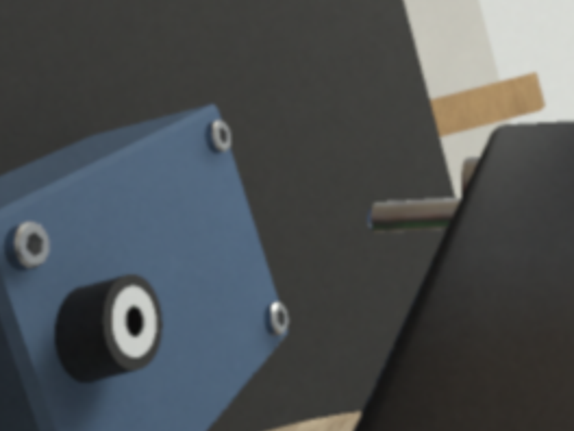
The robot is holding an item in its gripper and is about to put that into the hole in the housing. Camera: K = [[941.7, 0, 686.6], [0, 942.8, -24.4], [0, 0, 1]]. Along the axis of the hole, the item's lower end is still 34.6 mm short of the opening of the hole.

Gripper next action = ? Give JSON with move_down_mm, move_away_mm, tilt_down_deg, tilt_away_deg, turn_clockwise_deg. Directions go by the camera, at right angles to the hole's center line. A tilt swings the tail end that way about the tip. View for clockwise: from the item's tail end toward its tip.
{"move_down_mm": 5.3, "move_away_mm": 1.1, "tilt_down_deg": -11, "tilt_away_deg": -3, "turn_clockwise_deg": 0}
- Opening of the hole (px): (134, 321)
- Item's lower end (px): (371, 217)
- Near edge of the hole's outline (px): (124, 324)
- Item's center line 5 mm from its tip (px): (408, 215)
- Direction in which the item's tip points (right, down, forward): [-1.00, 0.05, -0.03]
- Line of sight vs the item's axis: 73°
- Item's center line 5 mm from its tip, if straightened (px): (406, 208)
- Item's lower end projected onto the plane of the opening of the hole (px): (123, 283)
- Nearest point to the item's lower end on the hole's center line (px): (381, 256)
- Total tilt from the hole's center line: 12°
